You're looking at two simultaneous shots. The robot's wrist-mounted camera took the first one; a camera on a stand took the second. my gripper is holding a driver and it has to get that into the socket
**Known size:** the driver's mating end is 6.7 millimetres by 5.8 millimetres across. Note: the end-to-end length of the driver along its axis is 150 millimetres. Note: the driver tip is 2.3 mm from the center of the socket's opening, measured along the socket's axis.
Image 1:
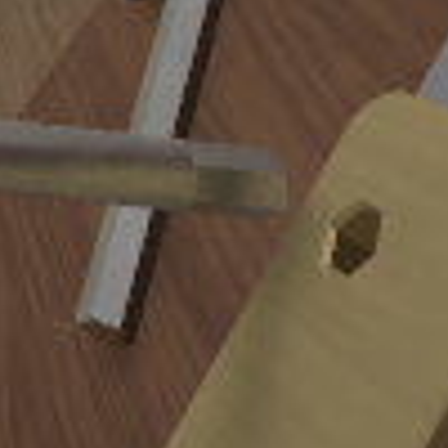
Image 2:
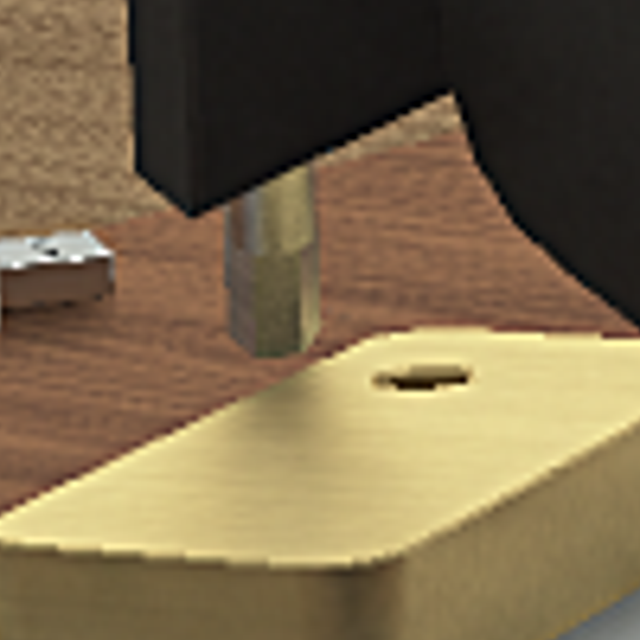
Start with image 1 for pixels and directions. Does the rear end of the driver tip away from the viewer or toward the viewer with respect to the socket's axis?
Toward
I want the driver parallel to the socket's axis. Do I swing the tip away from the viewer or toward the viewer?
Toward
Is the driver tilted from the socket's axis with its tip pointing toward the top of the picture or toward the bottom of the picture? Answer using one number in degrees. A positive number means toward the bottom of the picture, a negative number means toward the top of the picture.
-23
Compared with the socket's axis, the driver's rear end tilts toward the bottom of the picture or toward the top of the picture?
Down
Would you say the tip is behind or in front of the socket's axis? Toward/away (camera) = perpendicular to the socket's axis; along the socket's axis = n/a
Behind
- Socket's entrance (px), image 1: (351, 239)
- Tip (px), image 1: (269, 184)
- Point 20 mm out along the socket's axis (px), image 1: (142, 114)
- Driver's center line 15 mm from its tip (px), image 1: (126, 169)
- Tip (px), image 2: (274, 335)
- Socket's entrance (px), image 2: (422, 377)
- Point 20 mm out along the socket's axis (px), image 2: (405, 94)
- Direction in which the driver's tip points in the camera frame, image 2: [0.03, 0.81, 0.58]
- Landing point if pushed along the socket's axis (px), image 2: (276, 366)
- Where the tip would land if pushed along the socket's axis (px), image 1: (291, 197)
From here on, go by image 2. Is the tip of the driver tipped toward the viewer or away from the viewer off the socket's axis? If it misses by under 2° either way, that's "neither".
Away
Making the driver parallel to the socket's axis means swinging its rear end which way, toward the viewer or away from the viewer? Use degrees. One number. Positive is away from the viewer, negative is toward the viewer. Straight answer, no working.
28
